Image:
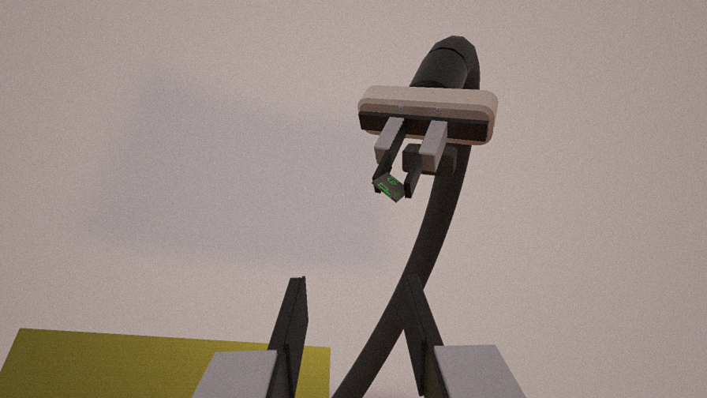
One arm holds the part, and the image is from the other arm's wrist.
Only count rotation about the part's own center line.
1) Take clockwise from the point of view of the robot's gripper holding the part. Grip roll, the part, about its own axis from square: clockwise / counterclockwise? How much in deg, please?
30° counterclockwise
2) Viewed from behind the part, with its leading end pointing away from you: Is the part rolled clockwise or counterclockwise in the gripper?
Counterclockwise
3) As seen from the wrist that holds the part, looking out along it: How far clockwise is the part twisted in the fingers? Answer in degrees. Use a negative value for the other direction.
-30
